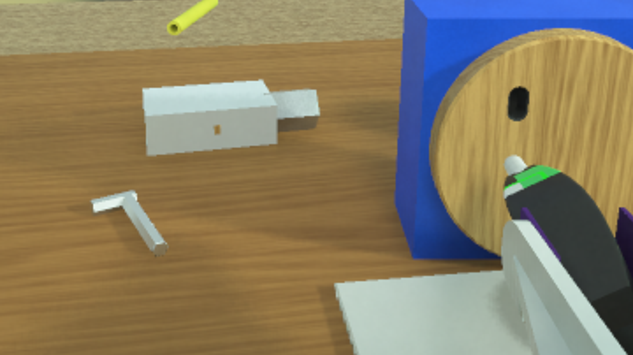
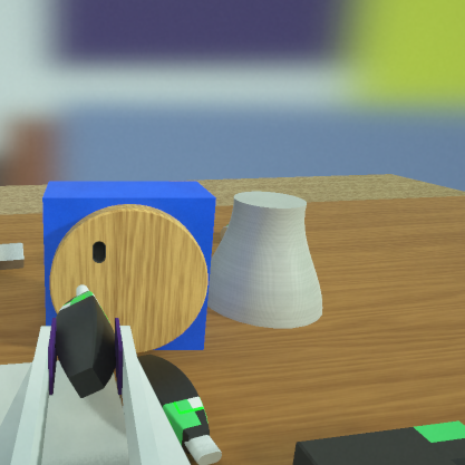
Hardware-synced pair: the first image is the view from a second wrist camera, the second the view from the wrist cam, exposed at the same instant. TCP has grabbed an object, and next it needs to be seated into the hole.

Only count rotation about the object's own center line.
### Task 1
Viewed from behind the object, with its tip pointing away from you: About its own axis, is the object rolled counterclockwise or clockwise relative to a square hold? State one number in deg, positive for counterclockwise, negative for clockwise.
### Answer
28
